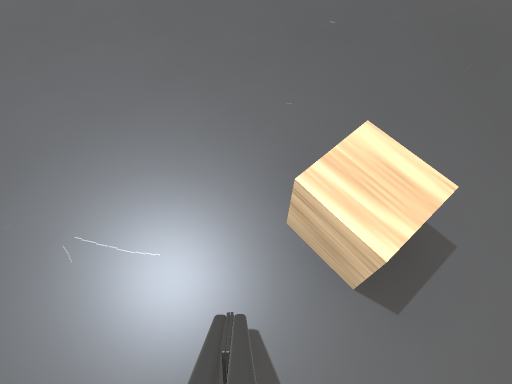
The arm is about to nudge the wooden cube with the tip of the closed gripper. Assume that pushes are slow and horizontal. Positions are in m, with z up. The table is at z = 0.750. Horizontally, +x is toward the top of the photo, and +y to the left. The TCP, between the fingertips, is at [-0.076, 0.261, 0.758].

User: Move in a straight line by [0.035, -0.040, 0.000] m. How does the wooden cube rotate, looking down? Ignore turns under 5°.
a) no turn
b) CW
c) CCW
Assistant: a

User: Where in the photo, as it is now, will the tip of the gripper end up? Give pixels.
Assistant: [332, 239]
